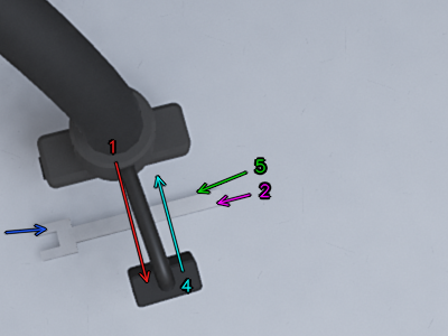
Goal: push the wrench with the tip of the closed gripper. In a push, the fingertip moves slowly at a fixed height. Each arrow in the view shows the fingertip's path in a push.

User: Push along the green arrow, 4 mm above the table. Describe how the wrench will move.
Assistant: It slides along with almost no turn.

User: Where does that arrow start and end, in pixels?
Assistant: From (245, 172) to (198, 191)
